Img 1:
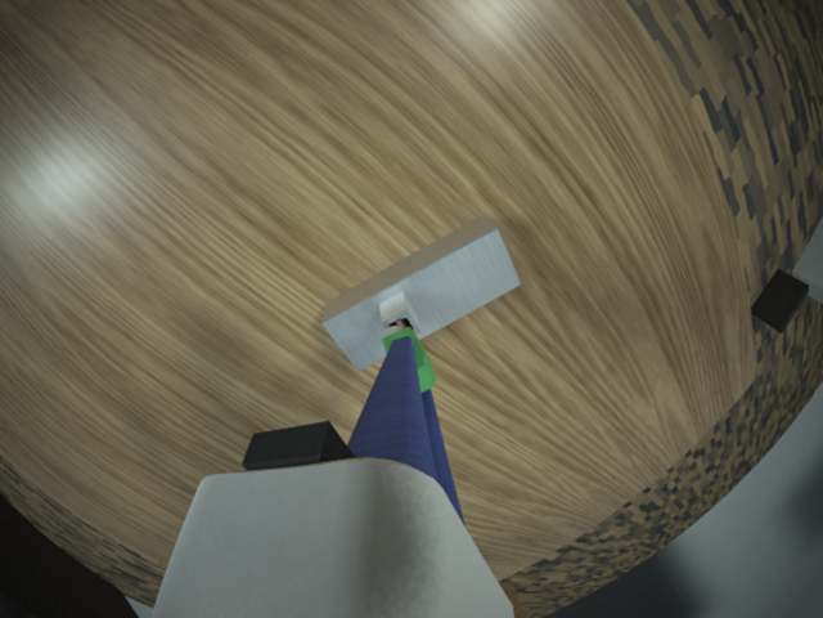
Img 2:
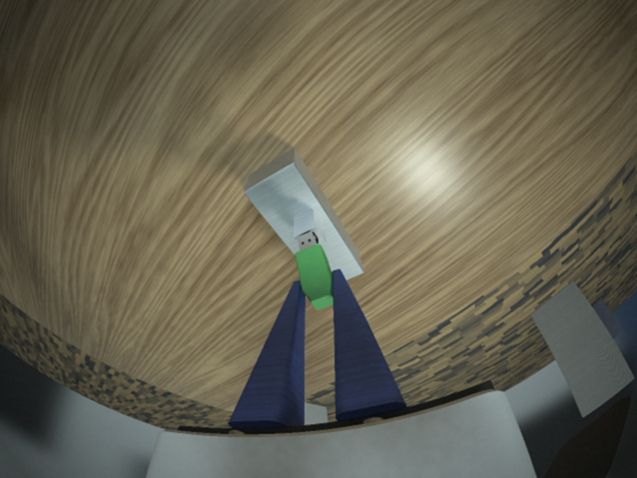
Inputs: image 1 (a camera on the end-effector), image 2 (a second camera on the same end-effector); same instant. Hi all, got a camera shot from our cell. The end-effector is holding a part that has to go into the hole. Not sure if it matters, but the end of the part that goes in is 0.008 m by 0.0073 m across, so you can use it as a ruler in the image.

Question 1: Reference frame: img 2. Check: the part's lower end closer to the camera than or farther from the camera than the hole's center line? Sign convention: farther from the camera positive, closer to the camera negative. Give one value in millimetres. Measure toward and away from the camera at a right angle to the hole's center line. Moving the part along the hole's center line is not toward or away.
-3.0
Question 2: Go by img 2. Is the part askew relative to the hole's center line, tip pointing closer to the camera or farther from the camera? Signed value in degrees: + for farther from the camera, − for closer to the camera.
-6.0
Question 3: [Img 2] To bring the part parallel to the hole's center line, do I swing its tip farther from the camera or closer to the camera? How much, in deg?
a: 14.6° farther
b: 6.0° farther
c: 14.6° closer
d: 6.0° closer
b
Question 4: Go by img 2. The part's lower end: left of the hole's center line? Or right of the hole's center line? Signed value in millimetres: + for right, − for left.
-1.7
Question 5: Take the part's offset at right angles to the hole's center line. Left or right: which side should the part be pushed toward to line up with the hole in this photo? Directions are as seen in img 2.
right
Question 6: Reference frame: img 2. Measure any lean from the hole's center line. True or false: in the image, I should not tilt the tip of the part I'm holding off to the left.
True
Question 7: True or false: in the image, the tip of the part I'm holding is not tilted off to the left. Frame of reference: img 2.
False
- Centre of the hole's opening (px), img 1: (401, 327)
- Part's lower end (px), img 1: (395, 334)
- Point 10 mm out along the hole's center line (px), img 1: (404, 340)
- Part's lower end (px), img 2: (306, 238)
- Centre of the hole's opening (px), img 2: (310, 240)
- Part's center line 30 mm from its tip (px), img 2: (318, 285)
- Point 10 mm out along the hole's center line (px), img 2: (311, 252)
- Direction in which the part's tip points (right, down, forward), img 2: [-0.21, -0.67, 0.71]
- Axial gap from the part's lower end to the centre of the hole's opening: 2.2 mm
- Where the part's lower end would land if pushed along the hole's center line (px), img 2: (306, 236)
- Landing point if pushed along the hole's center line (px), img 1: (395, 331)
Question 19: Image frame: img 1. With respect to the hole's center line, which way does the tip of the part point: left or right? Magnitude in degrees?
Left, 6.9°
